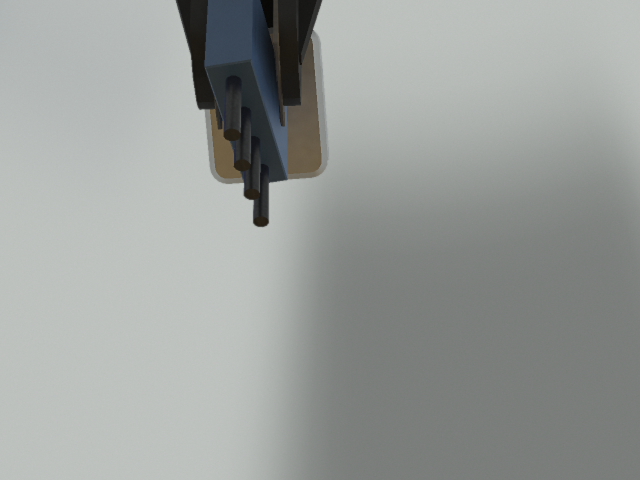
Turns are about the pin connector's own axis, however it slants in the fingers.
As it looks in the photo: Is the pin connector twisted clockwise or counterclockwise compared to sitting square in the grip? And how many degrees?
9° counterclockwise
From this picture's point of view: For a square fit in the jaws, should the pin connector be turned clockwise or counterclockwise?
clockwise
